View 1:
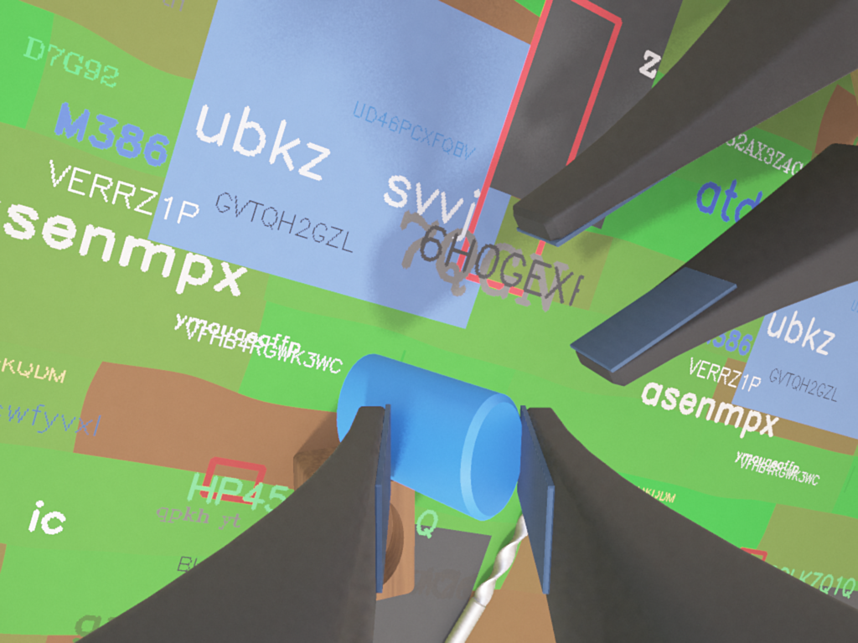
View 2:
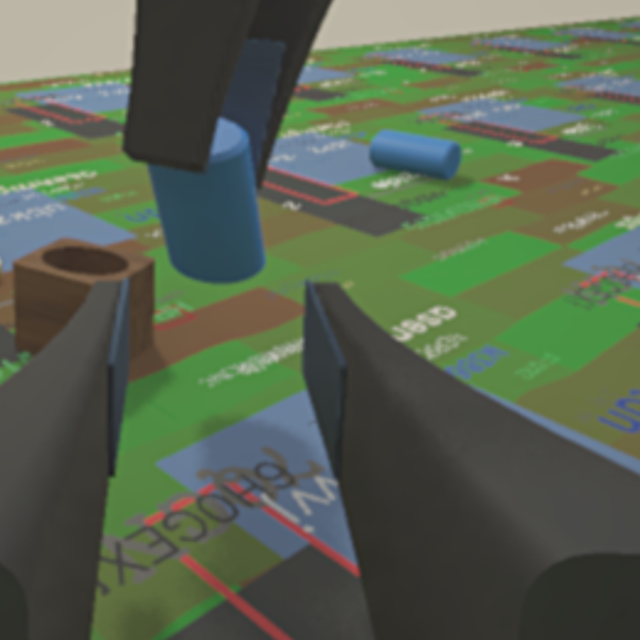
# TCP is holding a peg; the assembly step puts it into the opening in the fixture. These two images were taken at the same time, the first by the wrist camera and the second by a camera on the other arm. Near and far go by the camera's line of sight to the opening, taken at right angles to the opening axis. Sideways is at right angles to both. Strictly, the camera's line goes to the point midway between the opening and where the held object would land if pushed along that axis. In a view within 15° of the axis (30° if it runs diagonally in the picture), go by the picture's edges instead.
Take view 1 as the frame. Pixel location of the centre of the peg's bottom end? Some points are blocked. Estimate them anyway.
x=365, y=408
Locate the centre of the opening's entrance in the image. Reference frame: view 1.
x=368, y=545
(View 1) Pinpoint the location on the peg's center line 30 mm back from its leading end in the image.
x=477, y=451
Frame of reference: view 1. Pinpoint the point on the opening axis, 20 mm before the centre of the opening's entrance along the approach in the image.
x=400, y=593
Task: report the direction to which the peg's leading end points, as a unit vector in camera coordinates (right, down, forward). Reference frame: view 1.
[-0.71, -0.19, 0.68]
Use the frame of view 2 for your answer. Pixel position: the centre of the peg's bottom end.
x=217, y=261
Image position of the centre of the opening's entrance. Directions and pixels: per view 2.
x=84, y=260
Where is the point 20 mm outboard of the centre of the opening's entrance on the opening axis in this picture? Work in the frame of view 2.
x=84, y=182
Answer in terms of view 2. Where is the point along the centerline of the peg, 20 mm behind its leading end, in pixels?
x=203, y=191
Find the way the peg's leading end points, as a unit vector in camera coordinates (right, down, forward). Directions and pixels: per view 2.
[0.16, 0.79, 0.59]
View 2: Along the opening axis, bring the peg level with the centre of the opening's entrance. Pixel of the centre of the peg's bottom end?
x=216, y=287
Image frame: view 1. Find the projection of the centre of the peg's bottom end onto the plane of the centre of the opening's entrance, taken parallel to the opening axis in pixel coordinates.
x=355, y=397
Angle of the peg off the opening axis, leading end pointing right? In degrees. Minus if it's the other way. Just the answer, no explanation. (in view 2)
12
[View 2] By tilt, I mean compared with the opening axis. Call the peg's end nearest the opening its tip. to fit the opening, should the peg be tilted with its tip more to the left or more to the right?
left
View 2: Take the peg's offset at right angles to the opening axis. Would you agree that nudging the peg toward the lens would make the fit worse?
Yes
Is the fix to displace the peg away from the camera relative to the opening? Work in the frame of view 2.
Yes
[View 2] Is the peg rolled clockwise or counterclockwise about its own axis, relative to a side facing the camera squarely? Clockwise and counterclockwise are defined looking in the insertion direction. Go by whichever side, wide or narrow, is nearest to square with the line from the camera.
Clockwise
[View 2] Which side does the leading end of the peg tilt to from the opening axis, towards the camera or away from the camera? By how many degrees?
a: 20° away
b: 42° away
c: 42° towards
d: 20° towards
a
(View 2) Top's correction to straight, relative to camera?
20° away from the camera.
